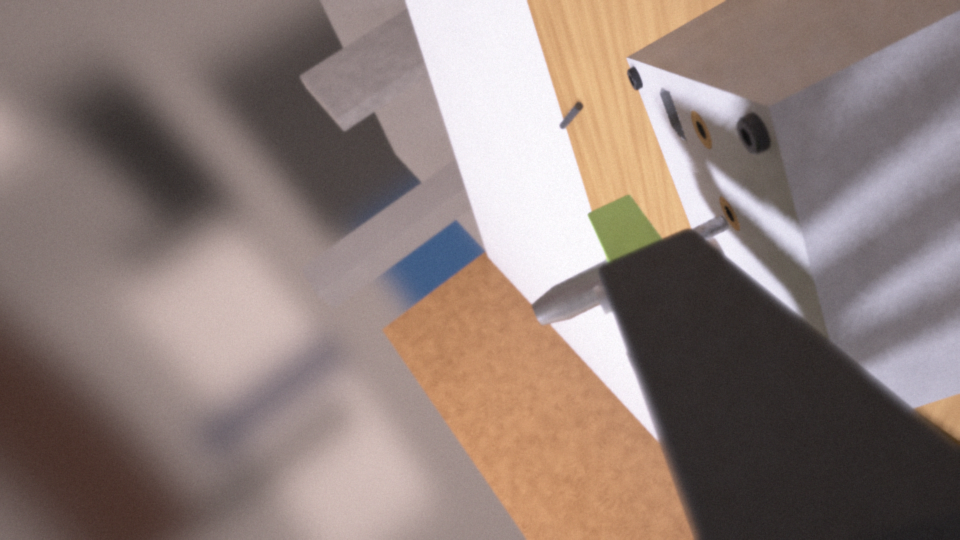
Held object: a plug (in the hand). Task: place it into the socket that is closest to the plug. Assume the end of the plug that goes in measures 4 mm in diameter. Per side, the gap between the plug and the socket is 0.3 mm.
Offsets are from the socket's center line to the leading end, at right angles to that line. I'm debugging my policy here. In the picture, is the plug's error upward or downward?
Downward

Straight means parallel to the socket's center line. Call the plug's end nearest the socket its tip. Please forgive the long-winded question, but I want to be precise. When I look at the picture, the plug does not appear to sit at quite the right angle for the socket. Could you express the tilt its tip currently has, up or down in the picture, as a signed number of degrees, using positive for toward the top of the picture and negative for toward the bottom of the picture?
+2°

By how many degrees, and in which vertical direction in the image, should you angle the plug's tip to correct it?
2° down

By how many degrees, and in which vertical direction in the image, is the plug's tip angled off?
2° up

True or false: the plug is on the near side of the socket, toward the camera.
True
